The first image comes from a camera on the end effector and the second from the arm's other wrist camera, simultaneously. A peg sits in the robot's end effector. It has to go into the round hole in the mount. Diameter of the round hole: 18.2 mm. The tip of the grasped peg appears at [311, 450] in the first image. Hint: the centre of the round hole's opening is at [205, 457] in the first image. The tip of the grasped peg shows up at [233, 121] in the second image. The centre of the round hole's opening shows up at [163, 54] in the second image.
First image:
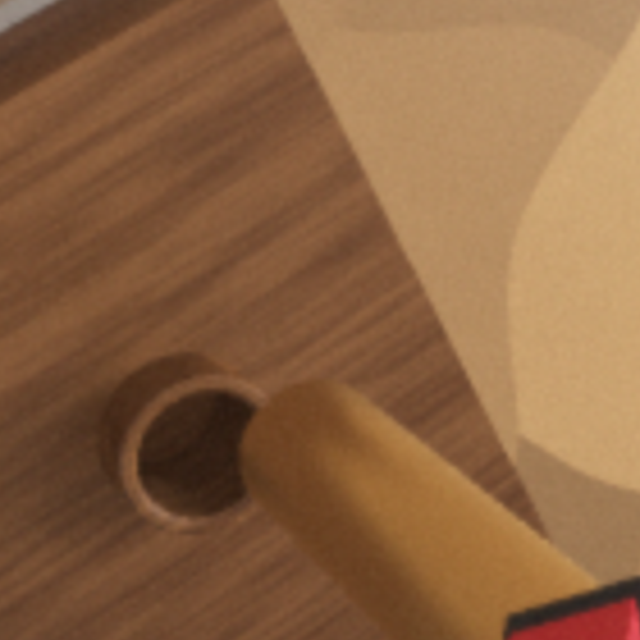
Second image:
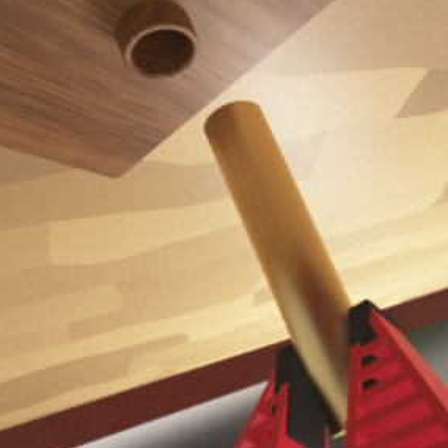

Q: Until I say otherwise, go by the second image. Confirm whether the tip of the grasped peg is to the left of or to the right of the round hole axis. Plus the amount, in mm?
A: Right, 12 mm
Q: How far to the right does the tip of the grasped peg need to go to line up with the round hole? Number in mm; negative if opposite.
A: -12
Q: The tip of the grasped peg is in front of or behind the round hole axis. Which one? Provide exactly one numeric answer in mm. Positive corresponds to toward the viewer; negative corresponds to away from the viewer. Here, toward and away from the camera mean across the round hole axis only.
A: -3
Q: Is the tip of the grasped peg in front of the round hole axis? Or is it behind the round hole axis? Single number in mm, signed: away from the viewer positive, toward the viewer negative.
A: 3
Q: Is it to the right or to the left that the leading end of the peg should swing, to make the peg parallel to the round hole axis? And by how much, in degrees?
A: Right, 1 deg
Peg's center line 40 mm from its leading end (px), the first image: [464, 588]
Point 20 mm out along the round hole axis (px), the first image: [261, 516]
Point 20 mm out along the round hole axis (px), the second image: [183, 107]
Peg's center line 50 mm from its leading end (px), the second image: [299, 270]
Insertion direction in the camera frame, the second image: [-0.39, -0.87, 0.31]
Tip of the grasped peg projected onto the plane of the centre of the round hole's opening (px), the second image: [202, 48]
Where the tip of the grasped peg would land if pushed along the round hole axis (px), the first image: [227, 373]
